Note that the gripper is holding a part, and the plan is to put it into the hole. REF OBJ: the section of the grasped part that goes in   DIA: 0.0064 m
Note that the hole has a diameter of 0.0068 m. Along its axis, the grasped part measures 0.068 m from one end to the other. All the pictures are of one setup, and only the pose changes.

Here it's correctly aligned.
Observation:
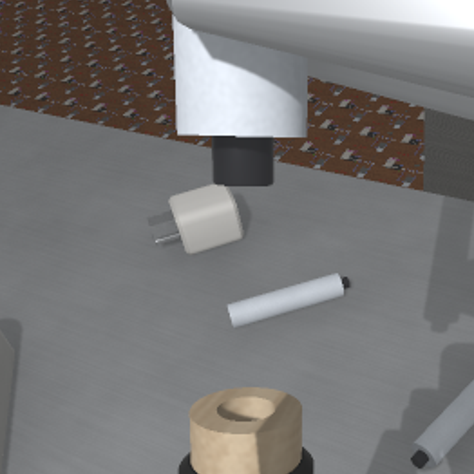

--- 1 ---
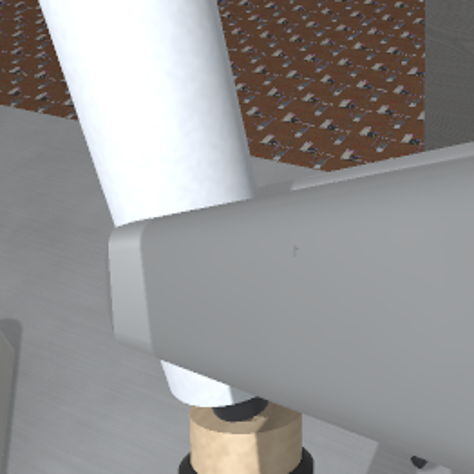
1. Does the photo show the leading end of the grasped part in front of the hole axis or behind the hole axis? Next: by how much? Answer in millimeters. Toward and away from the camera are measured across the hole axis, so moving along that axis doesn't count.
3.1 mm in front

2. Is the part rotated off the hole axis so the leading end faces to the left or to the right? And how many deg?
12° right

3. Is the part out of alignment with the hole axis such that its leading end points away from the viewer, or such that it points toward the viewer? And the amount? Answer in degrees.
13° away

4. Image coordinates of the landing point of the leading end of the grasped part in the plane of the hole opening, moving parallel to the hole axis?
(242, 420)

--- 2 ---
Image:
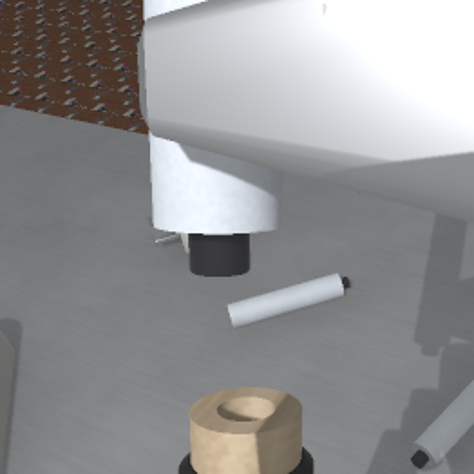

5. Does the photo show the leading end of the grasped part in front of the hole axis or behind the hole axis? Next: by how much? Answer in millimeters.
1.0 mm in front

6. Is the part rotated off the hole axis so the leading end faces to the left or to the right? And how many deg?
0°

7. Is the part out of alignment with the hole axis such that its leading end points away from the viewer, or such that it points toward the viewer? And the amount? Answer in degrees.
0°

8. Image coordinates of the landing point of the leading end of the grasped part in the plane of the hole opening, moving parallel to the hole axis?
(223, 413)

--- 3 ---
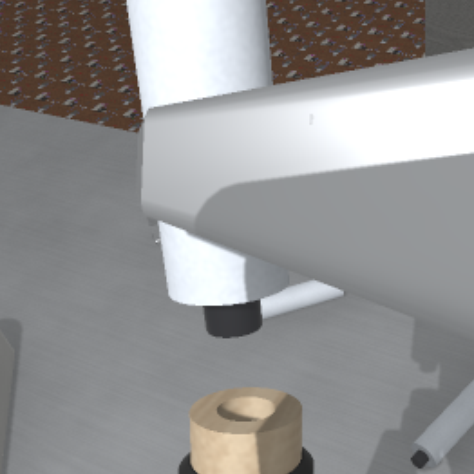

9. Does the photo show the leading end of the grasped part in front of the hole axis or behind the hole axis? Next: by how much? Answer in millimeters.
1.5 mm behind

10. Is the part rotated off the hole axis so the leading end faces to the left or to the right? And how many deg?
5° right

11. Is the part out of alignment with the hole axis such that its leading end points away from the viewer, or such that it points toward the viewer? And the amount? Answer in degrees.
3° away

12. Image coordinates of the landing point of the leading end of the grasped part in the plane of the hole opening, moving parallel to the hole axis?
(236, 403)
